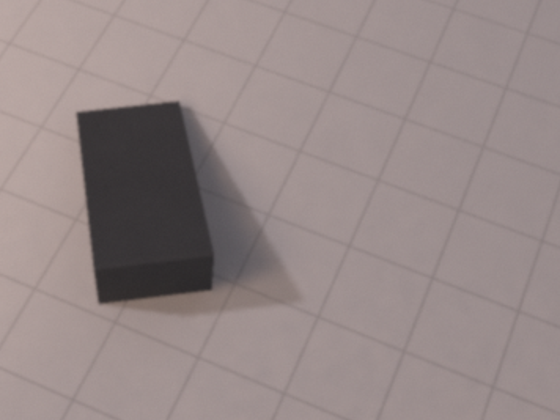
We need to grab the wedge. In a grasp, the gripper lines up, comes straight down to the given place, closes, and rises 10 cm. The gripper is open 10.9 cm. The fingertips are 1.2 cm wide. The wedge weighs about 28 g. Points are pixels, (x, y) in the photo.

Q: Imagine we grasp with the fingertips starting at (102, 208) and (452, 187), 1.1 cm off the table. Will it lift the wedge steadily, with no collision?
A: No.
